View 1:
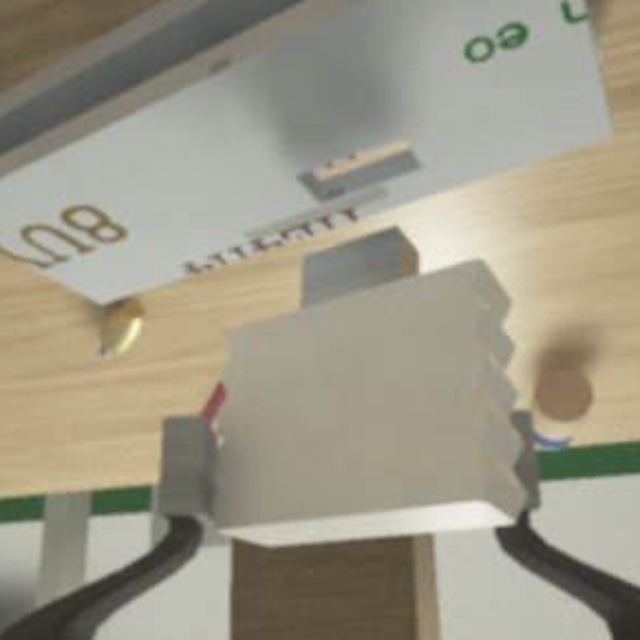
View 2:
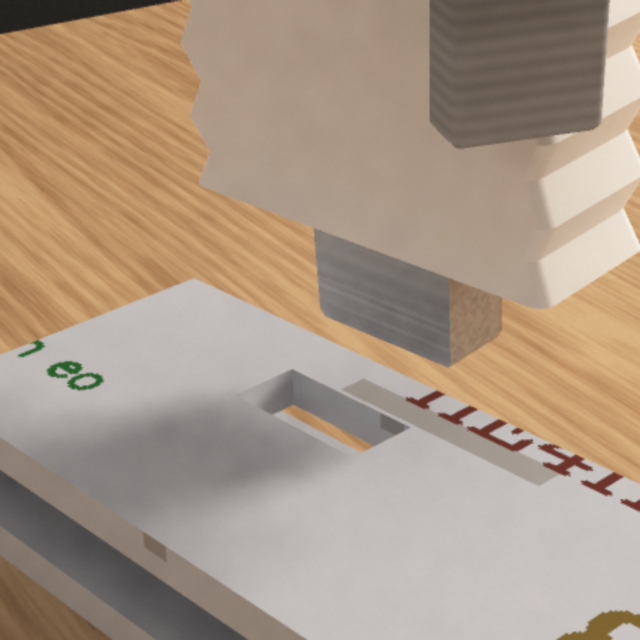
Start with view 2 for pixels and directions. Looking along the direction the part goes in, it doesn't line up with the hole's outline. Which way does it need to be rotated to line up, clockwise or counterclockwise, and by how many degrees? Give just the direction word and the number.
clockwise 3
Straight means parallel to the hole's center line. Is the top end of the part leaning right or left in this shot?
Left.
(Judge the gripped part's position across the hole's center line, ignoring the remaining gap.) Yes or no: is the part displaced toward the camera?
No
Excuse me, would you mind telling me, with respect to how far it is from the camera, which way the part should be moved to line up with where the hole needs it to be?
Nearer the camera
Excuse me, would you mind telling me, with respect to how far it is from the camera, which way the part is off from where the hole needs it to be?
Too far from the camera
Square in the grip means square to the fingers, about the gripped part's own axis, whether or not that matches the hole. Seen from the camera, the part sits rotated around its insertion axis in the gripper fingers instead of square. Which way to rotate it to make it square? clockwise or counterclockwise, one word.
clockwise
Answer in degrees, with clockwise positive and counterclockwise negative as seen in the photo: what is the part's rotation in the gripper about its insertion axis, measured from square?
-30°
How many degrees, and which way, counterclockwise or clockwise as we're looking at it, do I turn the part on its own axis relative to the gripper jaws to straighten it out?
30 degrees clockwise
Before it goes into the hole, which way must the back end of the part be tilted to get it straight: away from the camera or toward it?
The back end must be tilted 3° away from the camera.
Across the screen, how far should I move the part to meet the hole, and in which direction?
10.1 mm to the left
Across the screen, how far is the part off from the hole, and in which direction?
10.1 mm to the right
